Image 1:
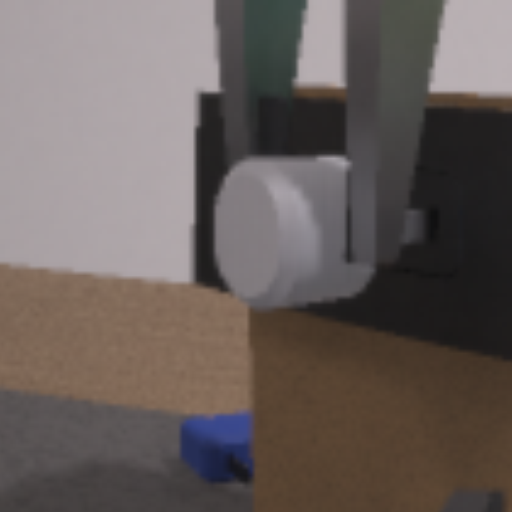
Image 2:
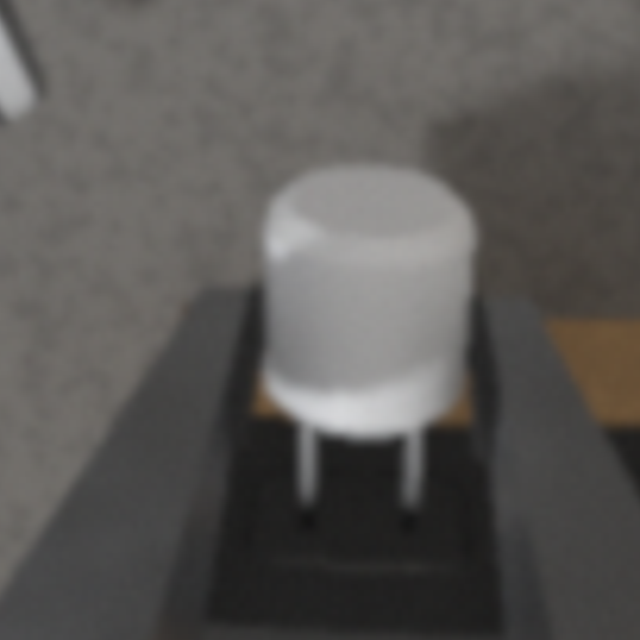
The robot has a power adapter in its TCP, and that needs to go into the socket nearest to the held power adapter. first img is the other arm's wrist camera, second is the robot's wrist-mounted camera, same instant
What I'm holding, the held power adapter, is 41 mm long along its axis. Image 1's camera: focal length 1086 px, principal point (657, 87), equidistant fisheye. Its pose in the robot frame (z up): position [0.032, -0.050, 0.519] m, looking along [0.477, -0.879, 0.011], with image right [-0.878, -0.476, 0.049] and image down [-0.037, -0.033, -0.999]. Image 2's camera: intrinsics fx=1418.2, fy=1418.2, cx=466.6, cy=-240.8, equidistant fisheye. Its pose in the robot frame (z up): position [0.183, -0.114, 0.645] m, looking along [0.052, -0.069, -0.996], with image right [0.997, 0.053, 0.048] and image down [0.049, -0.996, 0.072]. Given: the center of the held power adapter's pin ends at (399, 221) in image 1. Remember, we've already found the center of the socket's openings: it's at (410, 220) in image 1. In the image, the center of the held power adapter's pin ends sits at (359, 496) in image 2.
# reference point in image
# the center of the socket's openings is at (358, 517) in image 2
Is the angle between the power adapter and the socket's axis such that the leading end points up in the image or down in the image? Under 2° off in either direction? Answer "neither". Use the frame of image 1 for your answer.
neither
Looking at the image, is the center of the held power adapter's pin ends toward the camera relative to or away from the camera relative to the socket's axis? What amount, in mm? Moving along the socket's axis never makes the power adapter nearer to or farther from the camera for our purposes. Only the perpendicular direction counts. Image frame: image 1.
0.0 mm
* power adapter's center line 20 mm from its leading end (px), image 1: (330, 227)
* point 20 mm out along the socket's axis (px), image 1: (343, 226)
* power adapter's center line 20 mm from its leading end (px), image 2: (364, 361)
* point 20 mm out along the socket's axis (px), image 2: (362, 385)
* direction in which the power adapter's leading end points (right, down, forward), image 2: [-0.06, 1.00, 0.07]
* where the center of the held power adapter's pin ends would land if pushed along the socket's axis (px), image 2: (359, 517)
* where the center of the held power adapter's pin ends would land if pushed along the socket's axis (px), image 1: (410, 220)
